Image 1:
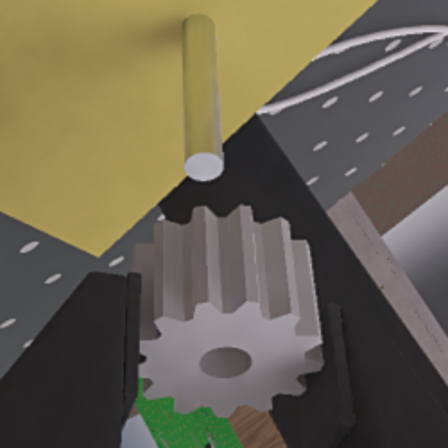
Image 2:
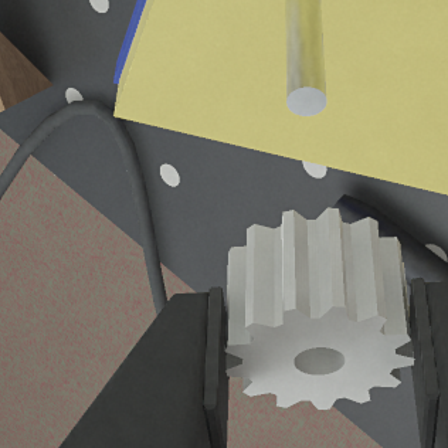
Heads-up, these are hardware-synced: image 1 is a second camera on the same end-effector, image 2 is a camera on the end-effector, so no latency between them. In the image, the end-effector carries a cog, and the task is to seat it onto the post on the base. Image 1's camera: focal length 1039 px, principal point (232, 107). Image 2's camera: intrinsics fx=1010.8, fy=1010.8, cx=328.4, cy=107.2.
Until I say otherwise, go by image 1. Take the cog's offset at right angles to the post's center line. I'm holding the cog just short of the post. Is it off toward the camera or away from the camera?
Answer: It's off toward the camera.

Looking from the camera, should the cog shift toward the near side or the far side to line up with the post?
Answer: Far side

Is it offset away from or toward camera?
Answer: Toward

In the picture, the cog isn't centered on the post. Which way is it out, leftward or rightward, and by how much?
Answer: Rightward, 2 mm

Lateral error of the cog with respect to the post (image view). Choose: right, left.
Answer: Right
